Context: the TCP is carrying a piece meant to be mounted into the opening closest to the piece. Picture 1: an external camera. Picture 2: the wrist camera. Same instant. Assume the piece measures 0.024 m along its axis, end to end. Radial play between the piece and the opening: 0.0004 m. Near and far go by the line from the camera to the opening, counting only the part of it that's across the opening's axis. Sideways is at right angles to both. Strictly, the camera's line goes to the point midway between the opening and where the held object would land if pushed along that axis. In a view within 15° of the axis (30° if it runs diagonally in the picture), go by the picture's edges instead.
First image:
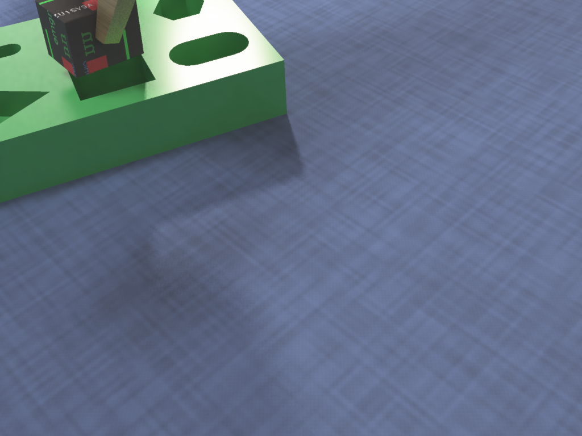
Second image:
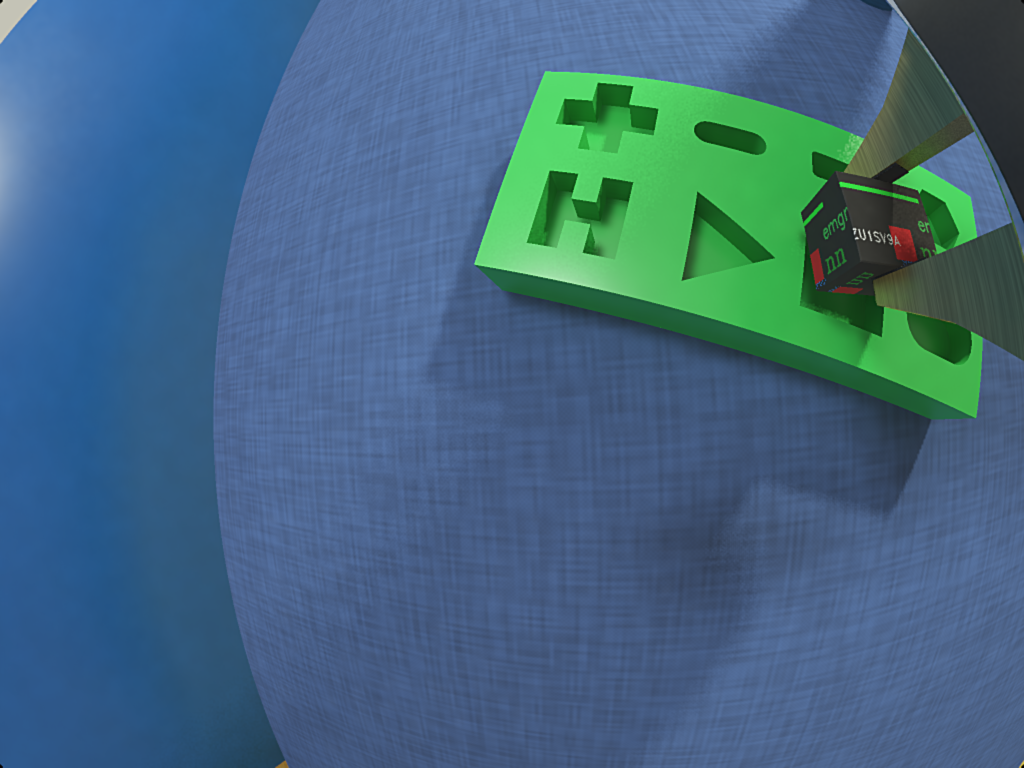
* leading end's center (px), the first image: [96, 54]
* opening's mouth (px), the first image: [111, 75]
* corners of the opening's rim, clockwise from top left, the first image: [67, 70], [139, 51], [156, 79], [80, 100]
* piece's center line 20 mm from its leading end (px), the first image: [87, 9]
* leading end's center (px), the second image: [849, 255]
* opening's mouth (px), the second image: [846, 283]
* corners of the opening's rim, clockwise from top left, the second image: [805, 232], [885, 264], [881, 337], [799, 305]
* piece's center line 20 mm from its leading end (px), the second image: [885, 228]
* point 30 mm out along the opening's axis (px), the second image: [896, 247]
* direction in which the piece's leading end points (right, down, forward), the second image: [0.23, 0.08, 0.97]
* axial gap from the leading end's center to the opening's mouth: 8 mm
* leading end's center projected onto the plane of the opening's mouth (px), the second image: [839, 264]
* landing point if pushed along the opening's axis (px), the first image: [100, 70]

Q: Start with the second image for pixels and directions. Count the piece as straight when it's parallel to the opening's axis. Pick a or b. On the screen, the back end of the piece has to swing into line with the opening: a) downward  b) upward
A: b

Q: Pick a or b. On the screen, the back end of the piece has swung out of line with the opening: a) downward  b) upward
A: a

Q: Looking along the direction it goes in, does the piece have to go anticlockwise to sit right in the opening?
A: No

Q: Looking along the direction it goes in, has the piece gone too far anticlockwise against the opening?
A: Yes

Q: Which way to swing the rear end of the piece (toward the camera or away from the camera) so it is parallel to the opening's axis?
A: toward

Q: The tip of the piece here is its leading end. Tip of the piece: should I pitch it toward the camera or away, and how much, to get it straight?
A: Away, 3.2°

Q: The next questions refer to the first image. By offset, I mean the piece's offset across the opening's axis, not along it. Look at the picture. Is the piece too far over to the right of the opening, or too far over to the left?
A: left

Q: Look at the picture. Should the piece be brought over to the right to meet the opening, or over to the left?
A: right
